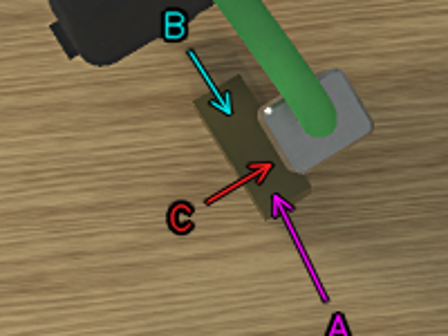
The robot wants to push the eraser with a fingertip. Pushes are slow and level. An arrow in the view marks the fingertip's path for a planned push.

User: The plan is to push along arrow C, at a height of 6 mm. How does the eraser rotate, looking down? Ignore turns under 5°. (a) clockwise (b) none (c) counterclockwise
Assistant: c

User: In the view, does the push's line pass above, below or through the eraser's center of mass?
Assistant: Below it

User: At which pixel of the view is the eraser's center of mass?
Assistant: (252, 147)

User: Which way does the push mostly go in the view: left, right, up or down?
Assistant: right

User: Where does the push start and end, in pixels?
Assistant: From (207, 202) to (269, 164)
